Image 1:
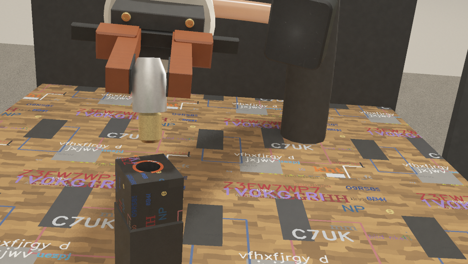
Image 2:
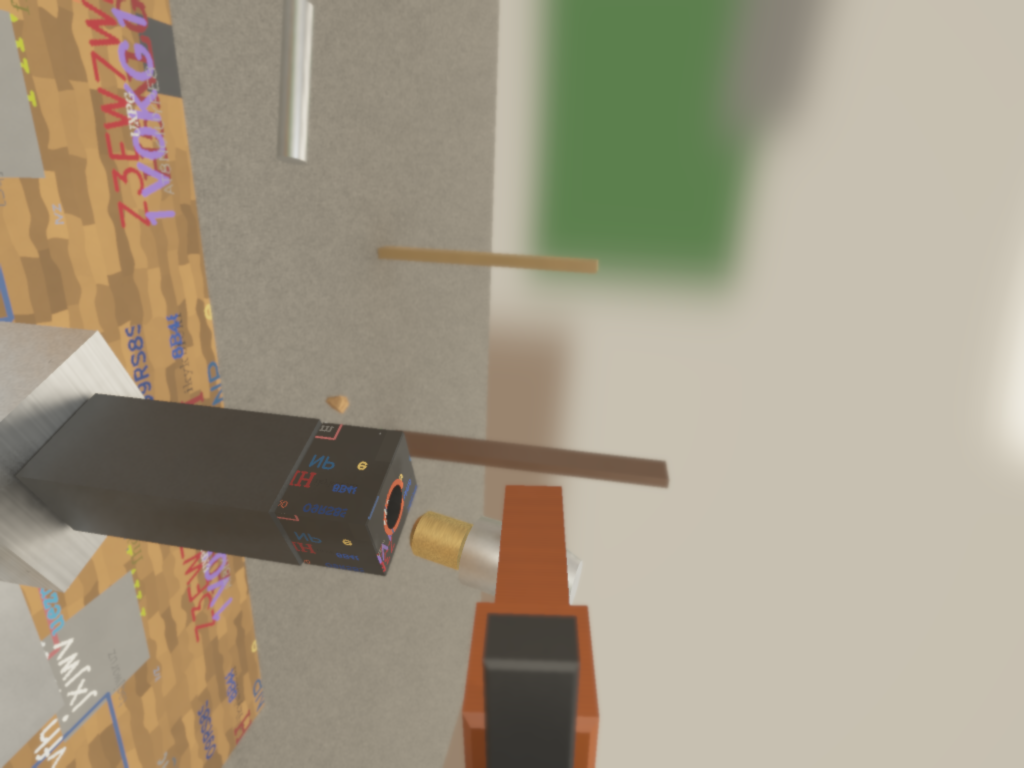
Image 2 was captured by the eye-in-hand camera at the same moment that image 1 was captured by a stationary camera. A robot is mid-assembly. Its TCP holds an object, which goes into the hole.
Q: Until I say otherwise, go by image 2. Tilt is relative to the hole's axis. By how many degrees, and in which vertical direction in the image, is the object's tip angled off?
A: 9° up
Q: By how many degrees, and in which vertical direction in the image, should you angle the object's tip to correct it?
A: 9° down
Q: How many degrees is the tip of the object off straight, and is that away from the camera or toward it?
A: 7°, away from the camera
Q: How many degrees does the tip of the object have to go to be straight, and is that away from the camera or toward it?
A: 7°, toward the camera
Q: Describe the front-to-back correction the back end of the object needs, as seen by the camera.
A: Leaning away from the camera
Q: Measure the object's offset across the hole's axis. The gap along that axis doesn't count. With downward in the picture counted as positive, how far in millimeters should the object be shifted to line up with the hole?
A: -4.8 mm
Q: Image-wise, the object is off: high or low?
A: Low
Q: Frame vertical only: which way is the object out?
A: Toward the bottom
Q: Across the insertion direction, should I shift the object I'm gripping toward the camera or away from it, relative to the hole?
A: I should shift it away from the camera.
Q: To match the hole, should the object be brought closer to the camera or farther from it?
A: Farther
